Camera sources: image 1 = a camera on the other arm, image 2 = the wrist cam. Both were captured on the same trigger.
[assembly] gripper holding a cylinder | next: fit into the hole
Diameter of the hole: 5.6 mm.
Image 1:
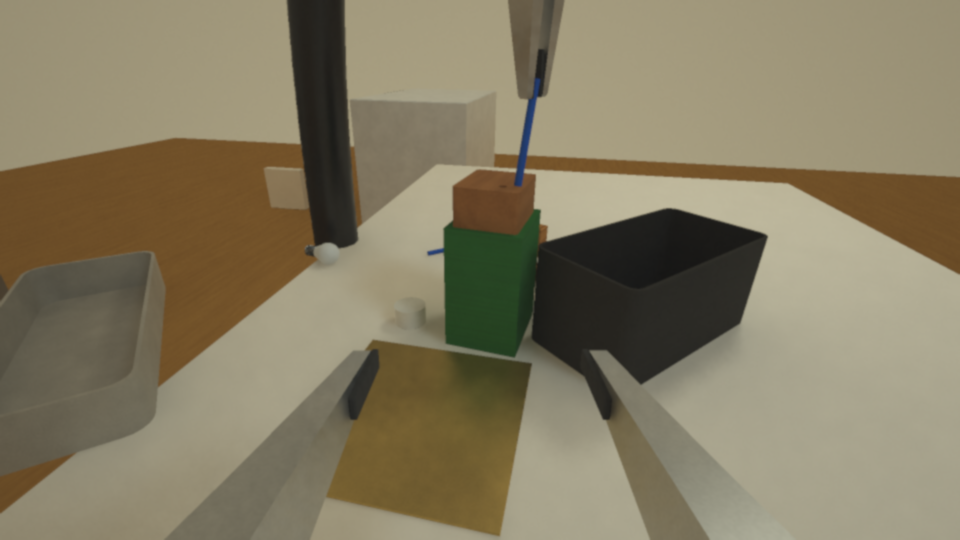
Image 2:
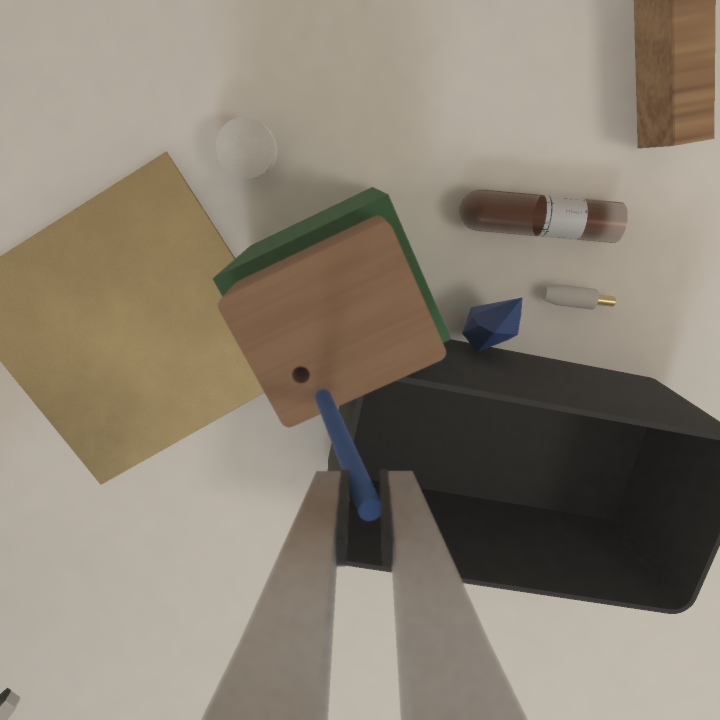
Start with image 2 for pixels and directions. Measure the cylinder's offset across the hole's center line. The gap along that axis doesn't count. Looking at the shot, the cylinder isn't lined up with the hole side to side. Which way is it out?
Right
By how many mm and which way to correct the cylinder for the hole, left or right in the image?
7.8 mm left
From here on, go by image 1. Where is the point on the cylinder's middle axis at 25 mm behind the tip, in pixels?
[524, 147]
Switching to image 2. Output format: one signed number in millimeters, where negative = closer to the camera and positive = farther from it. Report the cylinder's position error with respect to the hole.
6.4
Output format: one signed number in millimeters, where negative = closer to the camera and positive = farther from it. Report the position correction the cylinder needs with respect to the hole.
-6.4
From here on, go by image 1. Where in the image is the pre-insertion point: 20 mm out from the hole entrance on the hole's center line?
[504, 156]
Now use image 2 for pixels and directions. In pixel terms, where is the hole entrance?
[300, 374]
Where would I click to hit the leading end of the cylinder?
[323, 397]
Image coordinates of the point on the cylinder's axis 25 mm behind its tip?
[336, 429]
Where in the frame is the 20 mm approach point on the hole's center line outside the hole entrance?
[296, 397]
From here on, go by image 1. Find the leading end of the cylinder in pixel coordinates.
[517, 185]
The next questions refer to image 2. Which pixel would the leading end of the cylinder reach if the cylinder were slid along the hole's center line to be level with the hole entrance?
[323, 396]
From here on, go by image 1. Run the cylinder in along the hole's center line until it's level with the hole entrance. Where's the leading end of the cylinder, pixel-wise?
[517, 186]
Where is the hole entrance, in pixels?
[502, 186]
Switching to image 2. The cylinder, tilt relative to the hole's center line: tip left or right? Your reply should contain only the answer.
left
